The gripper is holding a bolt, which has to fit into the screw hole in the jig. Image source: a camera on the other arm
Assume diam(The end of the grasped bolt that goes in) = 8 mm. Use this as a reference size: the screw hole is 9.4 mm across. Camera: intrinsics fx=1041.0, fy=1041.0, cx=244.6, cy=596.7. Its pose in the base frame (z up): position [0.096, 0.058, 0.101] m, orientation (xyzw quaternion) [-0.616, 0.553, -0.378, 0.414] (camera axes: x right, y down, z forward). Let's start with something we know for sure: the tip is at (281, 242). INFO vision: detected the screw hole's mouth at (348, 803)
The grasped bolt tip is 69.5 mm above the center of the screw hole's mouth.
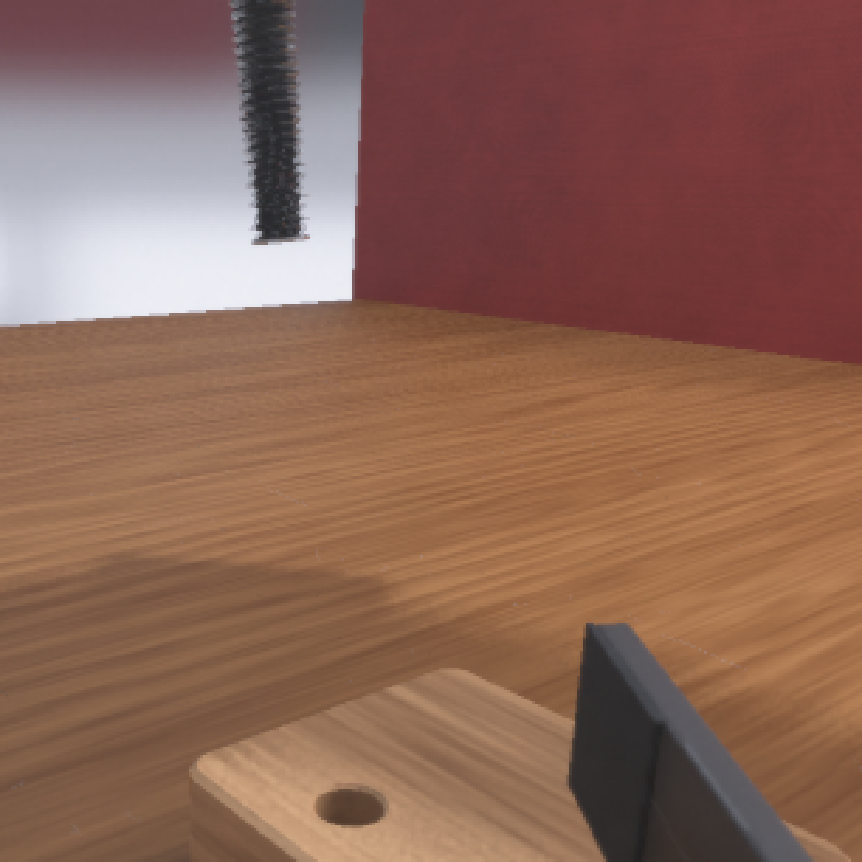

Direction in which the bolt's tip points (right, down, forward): [0.10, 0.94, 0.34]
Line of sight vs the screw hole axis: 57.2 degrees
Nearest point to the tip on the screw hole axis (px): (377, 254)
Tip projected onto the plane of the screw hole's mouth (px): (271, 718)

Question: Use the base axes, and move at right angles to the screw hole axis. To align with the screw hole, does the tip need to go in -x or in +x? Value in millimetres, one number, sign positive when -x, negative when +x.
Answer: 22.4

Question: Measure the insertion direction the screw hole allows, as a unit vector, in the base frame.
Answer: [0.00, 0.00, -1.00]

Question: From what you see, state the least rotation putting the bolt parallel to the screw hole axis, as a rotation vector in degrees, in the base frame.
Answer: [6, -1, 0]

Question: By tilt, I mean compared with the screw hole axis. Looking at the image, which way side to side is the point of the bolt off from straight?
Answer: Right

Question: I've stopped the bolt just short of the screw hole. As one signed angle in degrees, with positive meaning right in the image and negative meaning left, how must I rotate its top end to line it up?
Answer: 6.0°

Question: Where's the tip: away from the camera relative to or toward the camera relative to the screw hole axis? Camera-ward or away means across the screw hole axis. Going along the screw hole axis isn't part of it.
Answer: Away

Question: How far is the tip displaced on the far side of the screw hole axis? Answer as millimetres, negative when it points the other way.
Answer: 22.8
